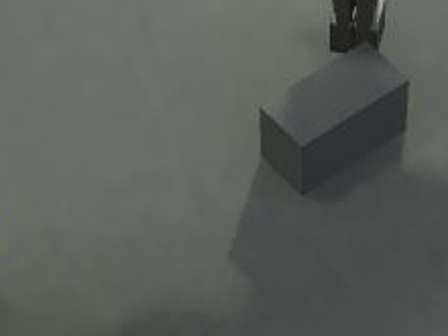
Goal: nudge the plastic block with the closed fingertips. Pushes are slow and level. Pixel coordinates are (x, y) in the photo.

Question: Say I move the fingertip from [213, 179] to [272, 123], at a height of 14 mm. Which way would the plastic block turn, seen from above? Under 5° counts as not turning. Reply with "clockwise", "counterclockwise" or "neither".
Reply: clockwise
